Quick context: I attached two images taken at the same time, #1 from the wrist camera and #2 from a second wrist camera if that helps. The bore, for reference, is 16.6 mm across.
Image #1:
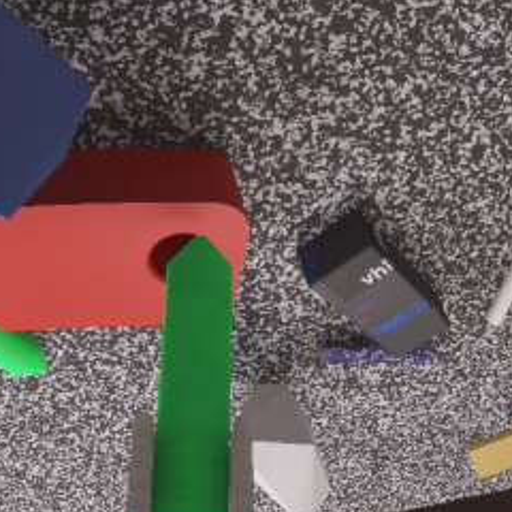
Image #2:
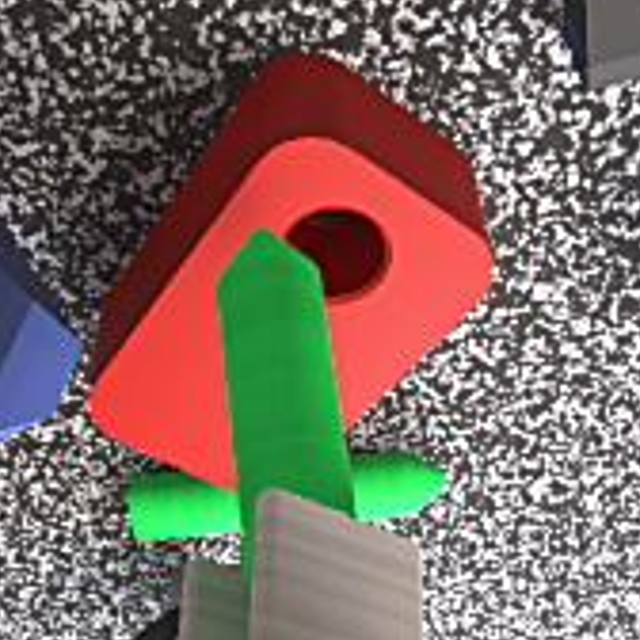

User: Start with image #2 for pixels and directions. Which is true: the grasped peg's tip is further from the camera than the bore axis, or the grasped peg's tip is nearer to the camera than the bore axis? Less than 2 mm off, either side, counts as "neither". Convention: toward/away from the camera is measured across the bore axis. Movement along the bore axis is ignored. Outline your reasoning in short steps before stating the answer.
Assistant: Image #2: tip at (262, 237), bore at (333, 257)
Image #1: tip at (201, 240), bore at (182, 259)
Let g be the gap along the axis, d the offset away from image #2's camera, and s the offset to the right in image #2
s ≈ -10.5 mm
In image #2 it looks -3.6 mm out along the axis: 0.59 g + 0.81 d + 0.04 s = -3.6
In image #1 it looks 4.9 mm across the axis (right is positive): -0.89 d + 0.46 s = 4.9
Solving: g = 9.6 mm, d = -10.9 mm
So: nearer
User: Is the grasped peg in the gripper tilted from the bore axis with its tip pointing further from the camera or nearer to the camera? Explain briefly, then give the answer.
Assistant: Tip at (262, 237)
30 mm back along its center line: (285, 414)
If it were straight, that would be at (263, 381)
The difference has a component of 37.8 px further from the camera
At about 5.76 px/mm, that's 37.8 / 5.76 = 6.6 mm
Its rear end leans asin(6.6 / 30) = 13° that way, so its tip points nearer to the camera
So: nearer
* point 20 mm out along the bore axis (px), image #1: (190, 315)
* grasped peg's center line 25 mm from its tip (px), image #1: (197, 331)
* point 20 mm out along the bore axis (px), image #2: (339, 342)
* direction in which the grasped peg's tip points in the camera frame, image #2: [-0.12, -0.91, 0.40]
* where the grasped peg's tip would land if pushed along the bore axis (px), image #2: (261, 198)
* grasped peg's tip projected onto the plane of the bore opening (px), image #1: (196, 214)
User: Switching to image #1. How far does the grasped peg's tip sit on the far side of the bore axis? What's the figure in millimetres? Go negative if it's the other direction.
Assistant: -14.3
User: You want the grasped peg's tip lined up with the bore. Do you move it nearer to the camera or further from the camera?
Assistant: further
